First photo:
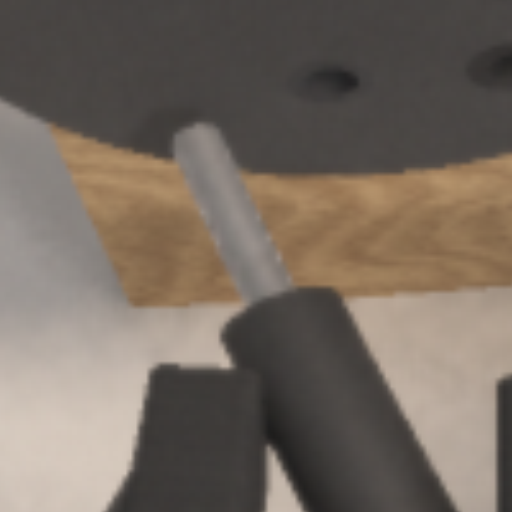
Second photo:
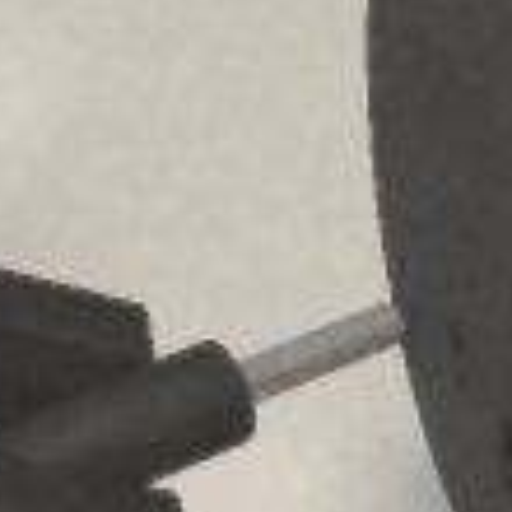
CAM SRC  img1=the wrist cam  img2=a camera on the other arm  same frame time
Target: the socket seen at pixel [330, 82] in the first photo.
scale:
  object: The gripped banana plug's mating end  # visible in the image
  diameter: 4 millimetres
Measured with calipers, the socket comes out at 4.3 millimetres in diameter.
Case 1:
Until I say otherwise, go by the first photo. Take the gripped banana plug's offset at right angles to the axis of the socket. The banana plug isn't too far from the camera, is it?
Yes, it is.
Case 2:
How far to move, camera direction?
4.4 mm toward the camera.
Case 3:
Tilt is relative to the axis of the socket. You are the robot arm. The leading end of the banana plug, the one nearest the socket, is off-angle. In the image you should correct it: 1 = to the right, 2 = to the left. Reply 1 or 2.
1
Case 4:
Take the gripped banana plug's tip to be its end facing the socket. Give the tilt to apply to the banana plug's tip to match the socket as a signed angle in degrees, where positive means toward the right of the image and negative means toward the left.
+21°
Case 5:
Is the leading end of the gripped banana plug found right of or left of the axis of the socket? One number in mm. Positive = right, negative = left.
-10.6
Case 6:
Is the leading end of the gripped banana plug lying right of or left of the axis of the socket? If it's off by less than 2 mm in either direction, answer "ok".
Left
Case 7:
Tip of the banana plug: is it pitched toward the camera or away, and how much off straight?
Away, 2°
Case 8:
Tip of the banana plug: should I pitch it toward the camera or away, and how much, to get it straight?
Toward, 2°
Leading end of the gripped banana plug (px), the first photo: (192, 133)
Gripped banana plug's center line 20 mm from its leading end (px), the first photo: (291, 340)
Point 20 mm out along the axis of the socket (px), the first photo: (342, 308)
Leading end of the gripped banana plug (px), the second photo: (395, 320)
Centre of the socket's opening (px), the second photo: (460, 360)
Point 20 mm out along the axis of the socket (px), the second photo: (227, 395)
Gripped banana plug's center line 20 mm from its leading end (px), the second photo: (205, 400)
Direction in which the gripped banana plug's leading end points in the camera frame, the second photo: [0.77, -0.32, 0.56]
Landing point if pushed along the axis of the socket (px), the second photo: (421, 316)
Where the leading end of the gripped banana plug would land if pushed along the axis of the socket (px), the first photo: (192, 108)
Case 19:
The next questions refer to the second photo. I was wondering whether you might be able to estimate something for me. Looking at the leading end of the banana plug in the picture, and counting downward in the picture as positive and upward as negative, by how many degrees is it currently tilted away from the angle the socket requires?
-13°
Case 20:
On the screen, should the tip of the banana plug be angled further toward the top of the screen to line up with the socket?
No
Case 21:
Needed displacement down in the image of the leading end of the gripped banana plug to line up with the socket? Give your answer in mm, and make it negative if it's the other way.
4.2
